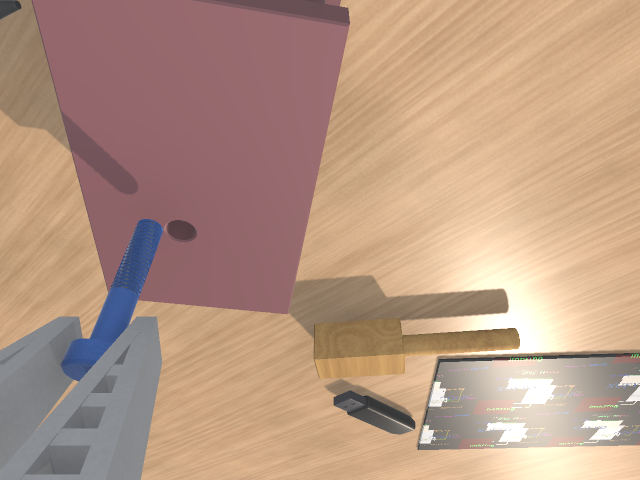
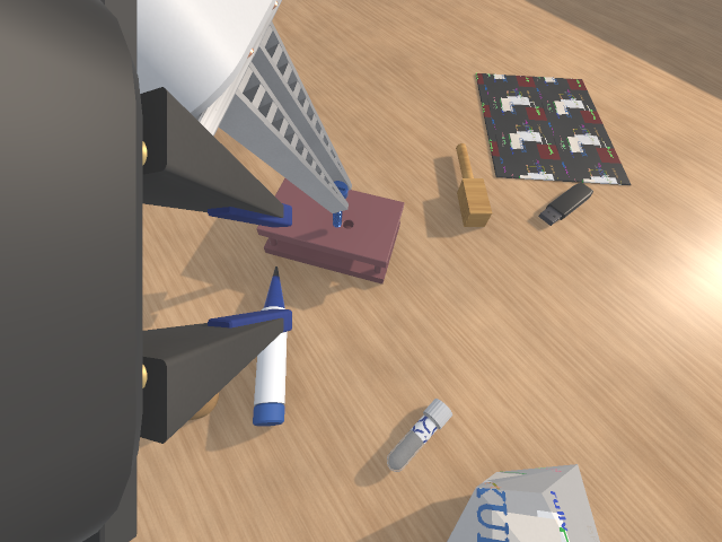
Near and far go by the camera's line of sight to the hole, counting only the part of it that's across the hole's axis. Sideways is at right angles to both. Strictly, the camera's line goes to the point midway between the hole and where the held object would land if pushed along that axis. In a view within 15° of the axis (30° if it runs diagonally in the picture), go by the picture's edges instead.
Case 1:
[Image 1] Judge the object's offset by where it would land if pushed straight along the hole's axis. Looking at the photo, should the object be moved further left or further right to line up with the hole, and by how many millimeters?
Further right, 6.8 mm
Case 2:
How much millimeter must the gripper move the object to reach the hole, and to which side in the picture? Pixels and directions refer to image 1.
6.8 mm to the right
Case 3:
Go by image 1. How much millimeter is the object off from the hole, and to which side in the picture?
6.8 mm to the left
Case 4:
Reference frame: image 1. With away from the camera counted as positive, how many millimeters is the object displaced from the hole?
-4.0 mm
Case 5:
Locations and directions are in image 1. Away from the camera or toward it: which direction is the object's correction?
Away from the camera.
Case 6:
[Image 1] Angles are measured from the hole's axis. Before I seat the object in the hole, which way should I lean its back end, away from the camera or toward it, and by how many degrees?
Toward the camera, by 5 degrees.
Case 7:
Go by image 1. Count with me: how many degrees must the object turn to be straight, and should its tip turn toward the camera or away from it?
5 degrees, away from the camera.
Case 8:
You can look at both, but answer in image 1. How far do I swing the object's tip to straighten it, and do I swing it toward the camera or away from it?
5°, away from the camera
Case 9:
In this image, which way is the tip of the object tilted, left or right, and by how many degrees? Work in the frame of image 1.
Right, 2 degrees
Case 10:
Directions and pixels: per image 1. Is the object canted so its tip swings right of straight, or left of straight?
Right
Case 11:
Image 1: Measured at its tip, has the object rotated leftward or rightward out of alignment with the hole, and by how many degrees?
Rightward, 2°
